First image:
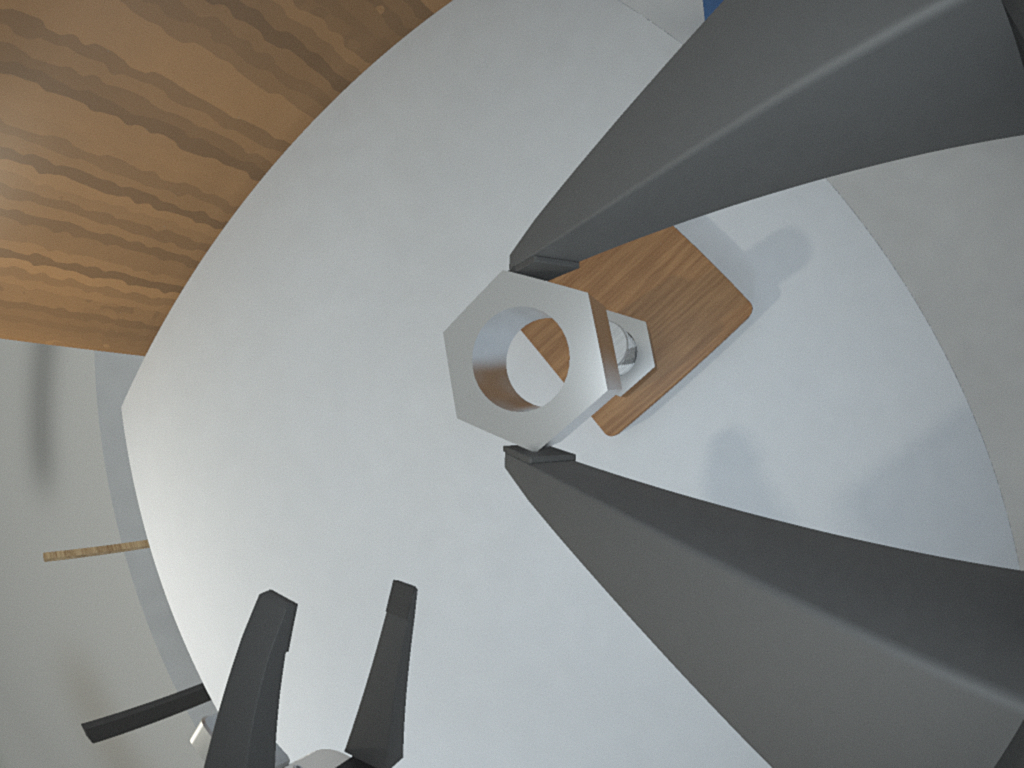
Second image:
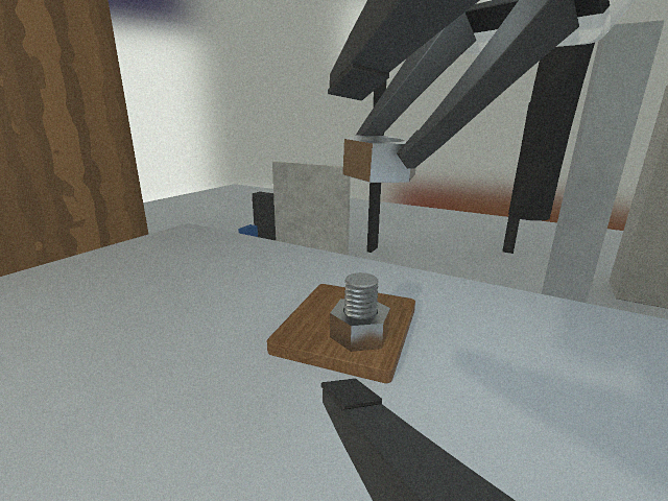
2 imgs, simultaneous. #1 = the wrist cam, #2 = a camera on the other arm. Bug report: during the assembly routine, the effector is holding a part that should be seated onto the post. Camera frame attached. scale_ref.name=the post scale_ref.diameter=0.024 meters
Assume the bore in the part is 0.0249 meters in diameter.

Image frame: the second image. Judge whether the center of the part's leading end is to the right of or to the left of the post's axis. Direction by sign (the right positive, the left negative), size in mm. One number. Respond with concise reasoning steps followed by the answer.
Leading end at x=379, y=175, post at x=361, y=278
Gap along the axis ≈ 73.4 mm
Pushed straight on, it lands at x=373, y=287
Its miss has a component of 12.4 px to the right
Scale that way ≈ 1.48 px/mm
Offset = 12.4 / 1.48 = 8.4 mm
=> +8.4
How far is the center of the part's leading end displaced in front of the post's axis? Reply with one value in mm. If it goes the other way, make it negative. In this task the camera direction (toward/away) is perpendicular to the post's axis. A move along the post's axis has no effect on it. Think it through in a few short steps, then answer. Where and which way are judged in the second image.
The second image: leading end at x=379, y=175, post at x=361, y=278
The first image: leading end at x=547, y=362, post at x=602, y=345
Let g be the gap along the axis, d the offset away from the second image's camera, and s the offset to the right in the second image
s ≈ 8.4 mm
In the second image it looks 61.5 mm out along the axis: 0.91 g + 0.41 d - 0.01 s = 61.5
In the first image it looks 12.6 mm across the axis (down is positive): -1.0 d - 0.01 s = 12.6
Solving: g = 73.4 mm, d = -12.7 mm
=> +12.7
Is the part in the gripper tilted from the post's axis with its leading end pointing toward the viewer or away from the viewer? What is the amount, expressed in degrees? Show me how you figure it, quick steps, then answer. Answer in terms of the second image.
If it were straight, the part would be seen about 82° from end-on
It's seen about 79° from end-on
Its rear end leans 82 - 79 = 3° toward the viewer, so its leading end points away from the viewer
=> Away, 3 degrees
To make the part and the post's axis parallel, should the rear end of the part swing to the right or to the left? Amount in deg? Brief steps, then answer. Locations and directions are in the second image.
Leading end at x=379, y=175
20 mm back along its center line: x=382, y=140
If it were straight, that would be at x=381, y=139
The difference has a component of 1.1 px to the right
At about 1.76 px/mm, that's 1.1 / 1.76 = 0.6 mm
Its rear end leans asin(0.6 / 20) = 2° that way, so its leading end points to the left
=> Left, 2 degrees
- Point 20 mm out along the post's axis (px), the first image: x=592, y=337
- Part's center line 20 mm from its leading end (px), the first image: x=519, y=359
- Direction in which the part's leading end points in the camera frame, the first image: [0.39, 0.01, 0.92]
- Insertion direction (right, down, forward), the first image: [0.39, 0.07, 0.92]
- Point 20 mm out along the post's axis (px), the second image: x=362, y=251
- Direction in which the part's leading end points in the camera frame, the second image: [-0.04, 0.92, 0.39]
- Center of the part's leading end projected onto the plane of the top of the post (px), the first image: x=601, y=379
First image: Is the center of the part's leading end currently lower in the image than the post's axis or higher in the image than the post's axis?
Lower
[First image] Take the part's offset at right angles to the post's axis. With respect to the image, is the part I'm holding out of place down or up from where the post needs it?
down
